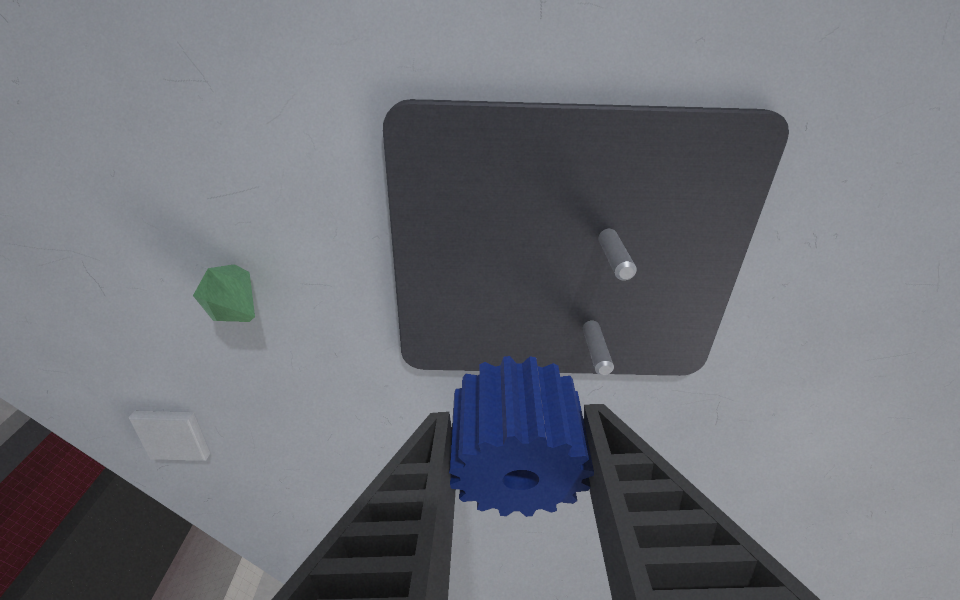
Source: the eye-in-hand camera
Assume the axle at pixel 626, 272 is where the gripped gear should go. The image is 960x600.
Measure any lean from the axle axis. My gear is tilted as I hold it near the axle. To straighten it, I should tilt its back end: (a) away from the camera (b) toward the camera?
b
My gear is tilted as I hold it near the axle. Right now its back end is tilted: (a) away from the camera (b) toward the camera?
a
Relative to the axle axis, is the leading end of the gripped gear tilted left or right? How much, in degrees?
right, 2°
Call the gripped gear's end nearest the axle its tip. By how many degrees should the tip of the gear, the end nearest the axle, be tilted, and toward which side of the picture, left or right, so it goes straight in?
2° to the left
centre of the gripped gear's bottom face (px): (515, 400)
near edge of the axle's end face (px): (625, 267)
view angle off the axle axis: 33°
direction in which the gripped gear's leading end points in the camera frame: [0.01, -0.61, 0.79]
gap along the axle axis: 38.7 mm
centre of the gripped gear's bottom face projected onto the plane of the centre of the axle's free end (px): (507, 297)
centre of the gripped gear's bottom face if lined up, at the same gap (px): (677, 371)
